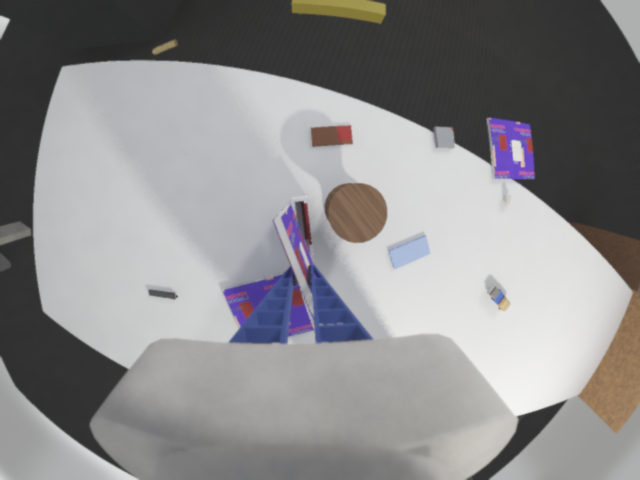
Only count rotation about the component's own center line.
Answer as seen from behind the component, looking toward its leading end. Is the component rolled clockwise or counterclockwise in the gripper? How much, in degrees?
Counterclockwise, 19°
